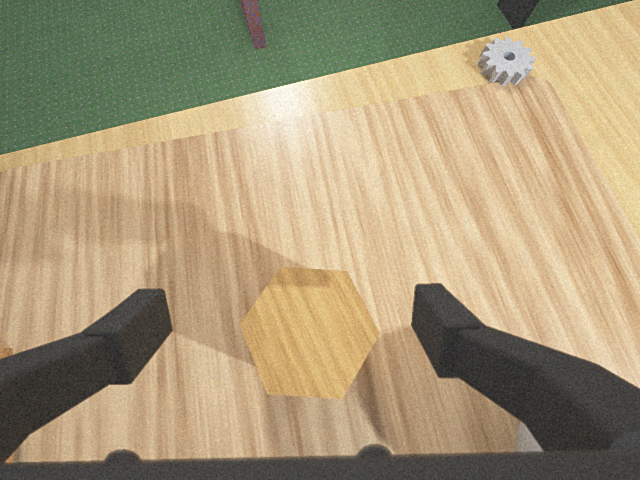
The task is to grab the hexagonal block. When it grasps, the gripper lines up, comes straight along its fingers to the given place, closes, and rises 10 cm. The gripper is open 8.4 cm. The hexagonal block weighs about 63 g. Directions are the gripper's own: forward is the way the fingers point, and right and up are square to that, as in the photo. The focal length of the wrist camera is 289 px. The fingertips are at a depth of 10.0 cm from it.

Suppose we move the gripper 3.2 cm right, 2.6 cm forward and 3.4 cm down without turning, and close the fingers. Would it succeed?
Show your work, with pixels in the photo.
Open fingertips: (277, 342) and (456, 339)
Their height above the table: 3.1 cm
Way in: a finger hits the hexagonal block at (266, 392).
Answer: No.

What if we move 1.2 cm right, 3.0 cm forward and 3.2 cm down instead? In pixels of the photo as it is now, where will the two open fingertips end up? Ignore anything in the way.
(235, 334) and (411, 330)

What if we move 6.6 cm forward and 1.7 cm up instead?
(222, 217) and (377, 214)

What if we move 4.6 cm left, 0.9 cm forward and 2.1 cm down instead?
(76, 346) and (286, 342)

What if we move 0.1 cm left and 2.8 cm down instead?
(180, 375) and (403, 371)
